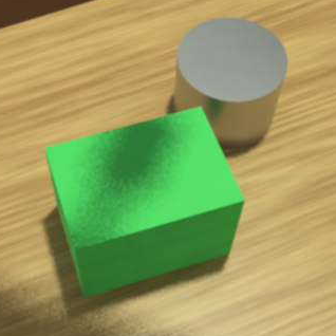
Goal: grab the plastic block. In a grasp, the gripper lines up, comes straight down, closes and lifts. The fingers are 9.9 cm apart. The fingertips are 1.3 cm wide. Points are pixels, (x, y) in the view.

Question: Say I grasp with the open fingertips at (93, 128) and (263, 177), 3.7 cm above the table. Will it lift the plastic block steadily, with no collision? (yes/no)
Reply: no
